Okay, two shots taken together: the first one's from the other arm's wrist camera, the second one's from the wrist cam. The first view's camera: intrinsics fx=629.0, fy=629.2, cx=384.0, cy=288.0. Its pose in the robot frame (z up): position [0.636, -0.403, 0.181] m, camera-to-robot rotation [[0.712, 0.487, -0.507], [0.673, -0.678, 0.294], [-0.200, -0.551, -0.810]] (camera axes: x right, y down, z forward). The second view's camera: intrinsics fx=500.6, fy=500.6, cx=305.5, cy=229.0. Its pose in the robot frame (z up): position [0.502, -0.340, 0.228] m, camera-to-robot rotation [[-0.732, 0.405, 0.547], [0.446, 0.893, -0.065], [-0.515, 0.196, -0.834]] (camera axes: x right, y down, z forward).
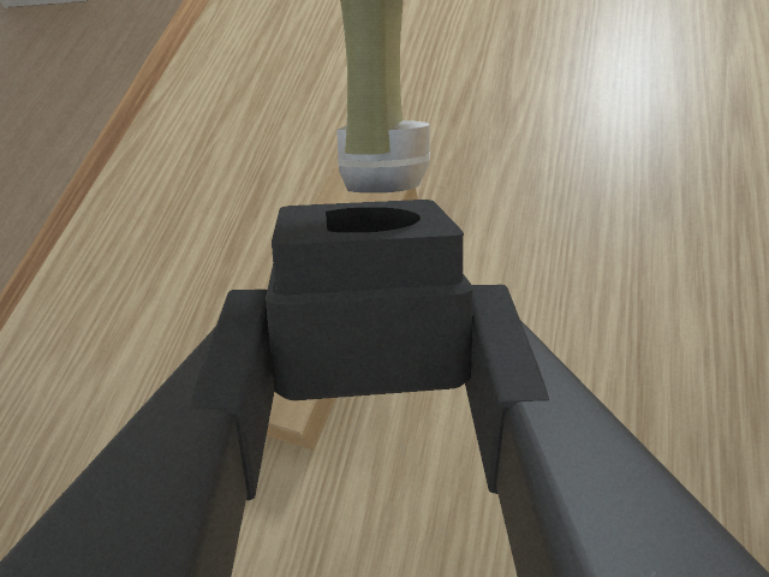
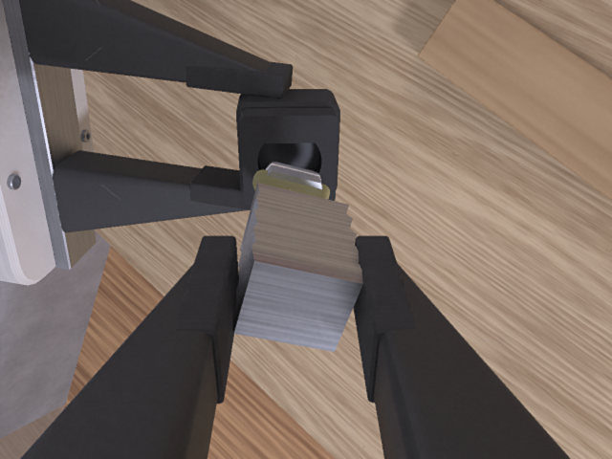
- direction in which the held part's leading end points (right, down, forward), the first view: [0.02, 0.94, 0.34]
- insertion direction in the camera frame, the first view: [0.03, 0.95, 0.32]
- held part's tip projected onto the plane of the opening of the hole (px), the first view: (378, 217)
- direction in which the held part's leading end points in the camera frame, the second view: [-0.04, -0.50, 0.86]
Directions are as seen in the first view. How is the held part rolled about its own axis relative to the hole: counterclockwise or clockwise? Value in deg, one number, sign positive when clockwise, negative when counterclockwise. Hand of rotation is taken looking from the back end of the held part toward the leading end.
15
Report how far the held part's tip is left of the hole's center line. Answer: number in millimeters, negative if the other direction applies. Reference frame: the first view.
-2.6
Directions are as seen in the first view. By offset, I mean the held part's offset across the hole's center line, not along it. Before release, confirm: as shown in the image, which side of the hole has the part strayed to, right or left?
Right
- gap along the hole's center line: 5.3 mm
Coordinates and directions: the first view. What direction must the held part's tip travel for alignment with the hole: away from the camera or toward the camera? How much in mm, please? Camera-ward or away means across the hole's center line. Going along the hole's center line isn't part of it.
0.4 mm toward
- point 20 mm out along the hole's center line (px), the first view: (357, 87)
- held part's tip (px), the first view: (378, 185)
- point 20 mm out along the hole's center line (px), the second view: (292, 192)
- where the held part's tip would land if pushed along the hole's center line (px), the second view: (290, 170)
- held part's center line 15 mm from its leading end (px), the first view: (375, 85)
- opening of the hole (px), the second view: (289, 162)
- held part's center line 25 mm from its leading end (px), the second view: (293, 221)
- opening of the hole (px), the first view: (362, 218)
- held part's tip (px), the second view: (291, 178)
